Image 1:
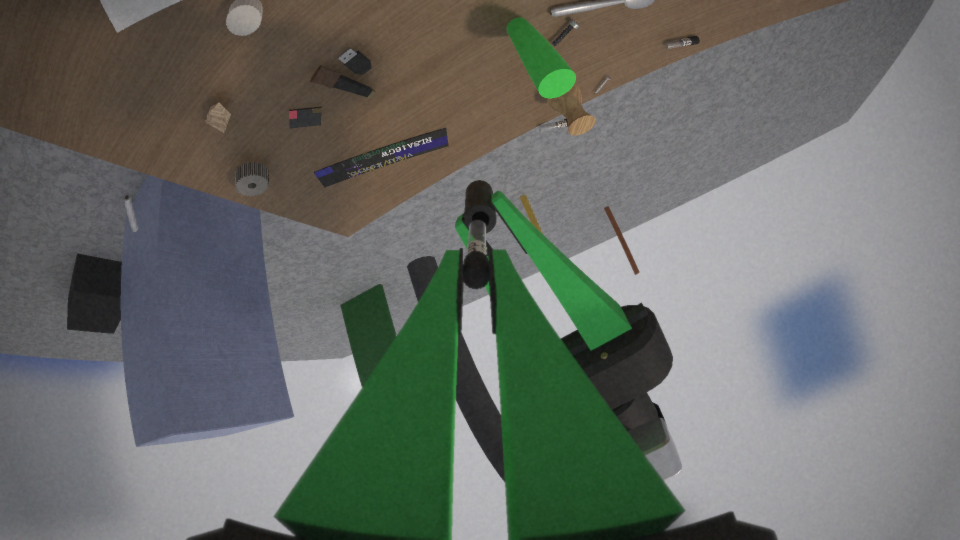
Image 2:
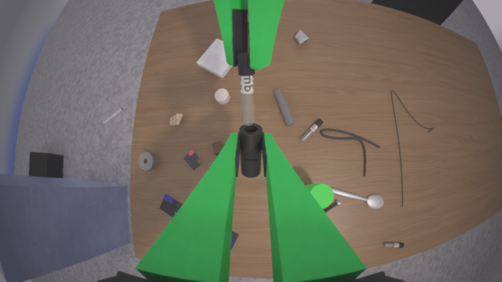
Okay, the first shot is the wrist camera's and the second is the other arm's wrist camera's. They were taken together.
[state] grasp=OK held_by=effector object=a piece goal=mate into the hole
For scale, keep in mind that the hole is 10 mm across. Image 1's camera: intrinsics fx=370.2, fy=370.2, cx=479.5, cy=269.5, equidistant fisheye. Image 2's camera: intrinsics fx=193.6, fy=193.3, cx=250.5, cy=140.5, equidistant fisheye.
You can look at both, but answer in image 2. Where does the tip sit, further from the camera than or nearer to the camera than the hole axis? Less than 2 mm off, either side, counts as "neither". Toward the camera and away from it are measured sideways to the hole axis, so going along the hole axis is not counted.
neither
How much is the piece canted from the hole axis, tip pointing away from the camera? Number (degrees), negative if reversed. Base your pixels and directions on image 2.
-1
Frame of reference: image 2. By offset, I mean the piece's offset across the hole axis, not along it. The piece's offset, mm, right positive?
-2.3 mm
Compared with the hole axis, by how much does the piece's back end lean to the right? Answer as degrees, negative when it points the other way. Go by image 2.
-1
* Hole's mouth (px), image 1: (480, 220)
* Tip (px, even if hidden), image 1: (477, 226)
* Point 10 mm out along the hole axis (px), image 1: (480, 227)
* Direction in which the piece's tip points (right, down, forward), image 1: [0.01, -0.51, 0.86]
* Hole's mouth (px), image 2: (251, 128)
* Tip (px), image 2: (248, 122)
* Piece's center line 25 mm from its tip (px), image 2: (247, 92)
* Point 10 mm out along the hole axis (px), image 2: (251, 117)
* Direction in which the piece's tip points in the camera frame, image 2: [0.02, 0.81, 0.58]
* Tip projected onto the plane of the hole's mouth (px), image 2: (248, 129)
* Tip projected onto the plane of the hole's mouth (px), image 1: (477, 222)
